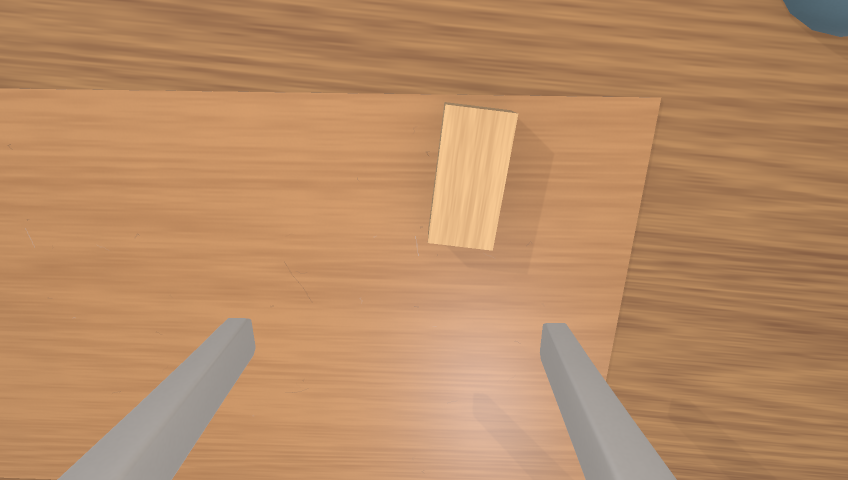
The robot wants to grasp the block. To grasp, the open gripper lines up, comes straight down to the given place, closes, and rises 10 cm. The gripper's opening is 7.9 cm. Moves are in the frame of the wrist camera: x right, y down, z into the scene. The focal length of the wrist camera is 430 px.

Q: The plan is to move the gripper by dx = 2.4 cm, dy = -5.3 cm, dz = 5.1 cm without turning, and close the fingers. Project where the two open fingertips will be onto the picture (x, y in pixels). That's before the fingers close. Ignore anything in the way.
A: [365, 172] and [567, 174]

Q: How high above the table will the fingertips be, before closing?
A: 0.5 cm

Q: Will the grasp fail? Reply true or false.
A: false

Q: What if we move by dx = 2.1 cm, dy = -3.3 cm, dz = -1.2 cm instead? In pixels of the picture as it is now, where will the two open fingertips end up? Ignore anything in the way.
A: [317, 212] and [639, 215]

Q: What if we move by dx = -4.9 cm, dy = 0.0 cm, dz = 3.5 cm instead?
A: [155, 312] and [375, 316]

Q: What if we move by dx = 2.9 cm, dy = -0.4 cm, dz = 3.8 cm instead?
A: [374, 301] and [593, 304]

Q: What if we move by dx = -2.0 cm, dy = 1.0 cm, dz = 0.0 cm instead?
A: [179, 369] and [466, 374]

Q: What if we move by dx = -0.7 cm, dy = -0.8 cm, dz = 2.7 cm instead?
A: [264, 293] and [498, 296]

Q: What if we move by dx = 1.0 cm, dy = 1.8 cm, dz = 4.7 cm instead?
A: [328, 354] and [533, 358]

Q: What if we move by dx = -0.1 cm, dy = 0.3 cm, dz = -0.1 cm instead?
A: [247, 346] and [538, 351]

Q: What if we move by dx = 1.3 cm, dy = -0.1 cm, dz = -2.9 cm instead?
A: [261, 359] and [641, 366]
